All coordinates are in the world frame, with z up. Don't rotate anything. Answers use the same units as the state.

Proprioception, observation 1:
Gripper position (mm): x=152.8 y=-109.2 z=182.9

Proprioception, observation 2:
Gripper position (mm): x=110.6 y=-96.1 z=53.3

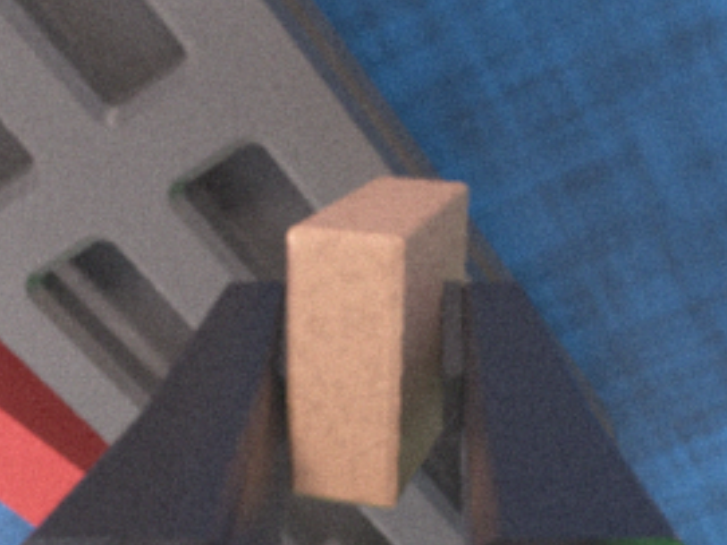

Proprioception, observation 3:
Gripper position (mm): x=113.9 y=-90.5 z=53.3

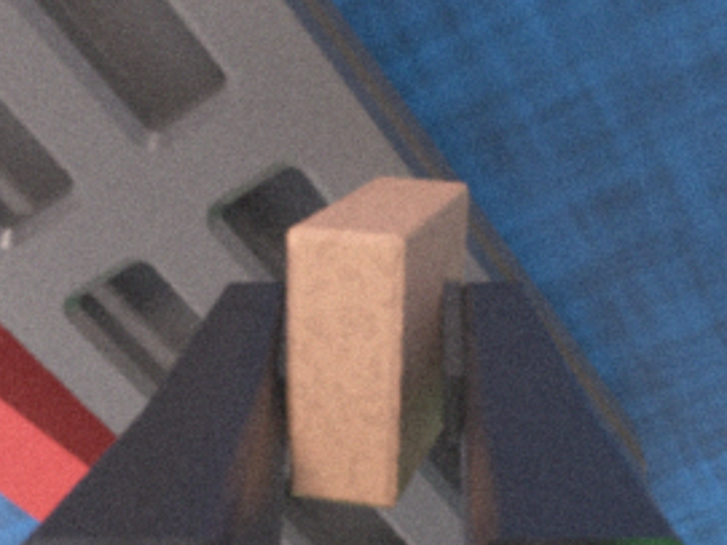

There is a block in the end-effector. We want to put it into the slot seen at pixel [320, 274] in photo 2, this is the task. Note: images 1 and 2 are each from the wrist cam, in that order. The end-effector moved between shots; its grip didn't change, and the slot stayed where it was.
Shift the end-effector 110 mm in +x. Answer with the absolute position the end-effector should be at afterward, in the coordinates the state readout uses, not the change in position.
x=223.9 y=-90.5 z=53.3

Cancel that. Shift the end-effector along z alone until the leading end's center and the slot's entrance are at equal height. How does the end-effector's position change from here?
x=0.0 y=0.0 z=-19.2
